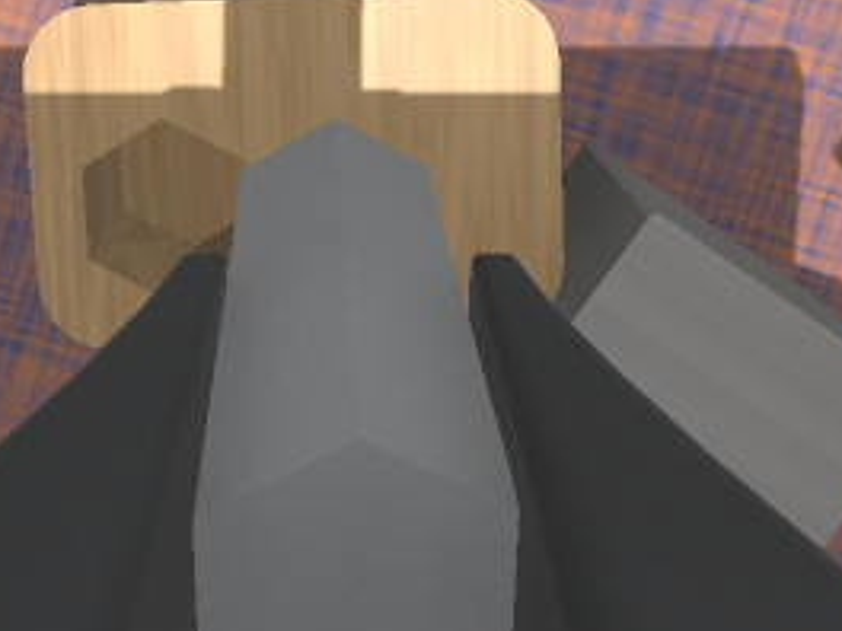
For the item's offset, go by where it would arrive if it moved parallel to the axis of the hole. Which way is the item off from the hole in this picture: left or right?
right
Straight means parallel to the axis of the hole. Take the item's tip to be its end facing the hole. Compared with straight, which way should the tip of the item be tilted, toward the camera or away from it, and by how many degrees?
Away from the camera, 8.3°
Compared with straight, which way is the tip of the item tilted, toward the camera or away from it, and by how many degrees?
Toward the camera, 8.3°
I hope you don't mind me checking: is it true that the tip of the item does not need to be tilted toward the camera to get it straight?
Yes
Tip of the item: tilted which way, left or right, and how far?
5.2° to the left
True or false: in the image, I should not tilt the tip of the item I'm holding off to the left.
True
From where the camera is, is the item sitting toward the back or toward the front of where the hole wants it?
front
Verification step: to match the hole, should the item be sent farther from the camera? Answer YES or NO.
YES
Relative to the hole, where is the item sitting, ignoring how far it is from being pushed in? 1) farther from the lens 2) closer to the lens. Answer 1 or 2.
2
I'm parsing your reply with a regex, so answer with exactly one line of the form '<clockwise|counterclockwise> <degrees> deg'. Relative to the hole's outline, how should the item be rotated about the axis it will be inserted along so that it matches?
counterclockwise 2.4 deg
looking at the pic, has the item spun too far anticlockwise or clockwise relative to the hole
clockwise
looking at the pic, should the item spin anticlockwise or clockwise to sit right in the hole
anticlockwise
